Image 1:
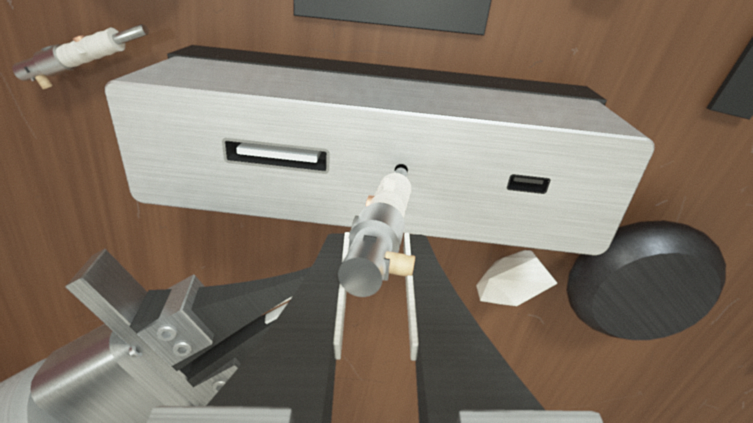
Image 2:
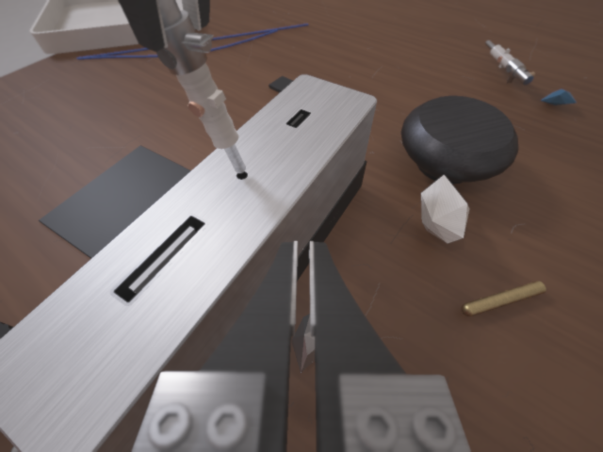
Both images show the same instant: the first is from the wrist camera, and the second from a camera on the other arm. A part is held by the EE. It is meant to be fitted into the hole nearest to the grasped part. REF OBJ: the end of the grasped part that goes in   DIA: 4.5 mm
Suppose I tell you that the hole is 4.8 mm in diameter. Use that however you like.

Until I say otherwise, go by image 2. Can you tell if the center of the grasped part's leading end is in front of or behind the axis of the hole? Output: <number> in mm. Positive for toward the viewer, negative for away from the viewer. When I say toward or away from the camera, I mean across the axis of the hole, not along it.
0.1
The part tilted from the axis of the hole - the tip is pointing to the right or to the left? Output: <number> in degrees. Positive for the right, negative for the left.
10
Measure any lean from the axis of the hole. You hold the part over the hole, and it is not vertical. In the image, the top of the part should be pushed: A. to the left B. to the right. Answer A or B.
B
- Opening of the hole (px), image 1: [401, 169]
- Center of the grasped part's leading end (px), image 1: [400, 174]
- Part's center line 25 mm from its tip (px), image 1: [390, 199]
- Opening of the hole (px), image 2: [242, 175]
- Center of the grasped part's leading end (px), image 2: [240, 169]
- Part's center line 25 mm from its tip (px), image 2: [214, 115]
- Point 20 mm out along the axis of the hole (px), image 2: [232, 134]
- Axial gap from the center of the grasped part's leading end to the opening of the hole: 3.3 mm
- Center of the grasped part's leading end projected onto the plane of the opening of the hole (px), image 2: [242, 175]
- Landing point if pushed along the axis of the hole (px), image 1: [401, 170]
